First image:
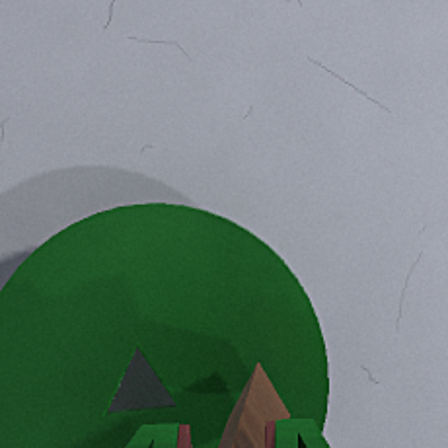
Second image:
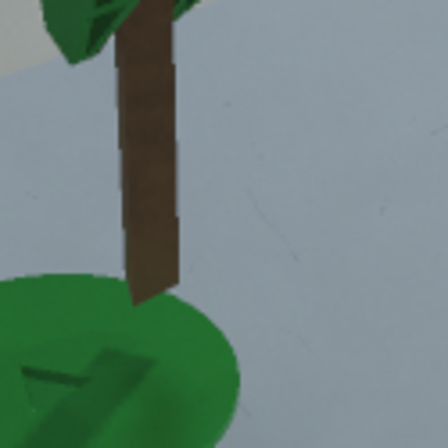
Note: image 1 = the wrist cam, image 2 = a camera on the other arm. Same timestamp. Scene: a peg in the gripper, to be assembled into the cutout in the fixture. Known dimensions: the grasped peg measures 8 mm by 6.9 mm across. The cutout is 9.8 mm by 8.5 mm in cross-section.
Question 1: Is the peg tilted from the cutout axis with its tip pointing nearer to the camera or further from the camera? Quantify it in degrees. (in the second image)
1 degree further
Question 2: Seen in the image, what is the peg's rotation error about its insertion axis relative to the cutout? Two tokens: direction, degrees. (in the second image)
clockwise 3
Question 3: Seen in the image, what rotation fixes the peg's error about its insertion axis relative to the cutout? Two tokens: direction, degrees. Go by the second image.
anticlockwise 3
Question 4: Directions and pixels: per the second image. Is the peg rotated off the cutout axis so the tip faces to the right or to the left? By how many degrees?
1 degree right
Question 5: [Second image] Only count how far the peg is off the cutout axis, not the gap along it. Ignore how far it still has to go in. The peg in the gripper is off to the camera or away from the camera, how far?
Away from the camera, 10.2 mm.
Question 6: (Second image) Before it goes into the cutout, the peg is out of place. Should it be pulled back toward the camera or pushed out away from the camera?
Pulled back
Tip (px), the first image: (259, 397)
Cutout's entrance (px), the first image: (139, 389)
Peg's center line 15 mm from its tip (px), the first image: (250, 429)
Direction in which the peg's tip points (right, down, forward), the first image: [0.00, 0.12, 0.99]
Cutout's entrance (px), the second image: (49, 385)
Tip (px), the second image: (145, 287)
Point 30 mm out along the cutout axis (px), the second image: (39, 195)
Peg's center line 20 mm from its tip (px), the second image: (141, 161)
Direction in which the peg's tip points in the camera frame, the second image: [0.08, 0.71, 0.70]
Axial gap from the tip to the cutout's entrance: 8.0 mm
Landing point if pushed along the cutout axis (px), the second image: (146, 336)
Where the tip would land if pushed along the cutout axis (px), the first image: (261, 383)
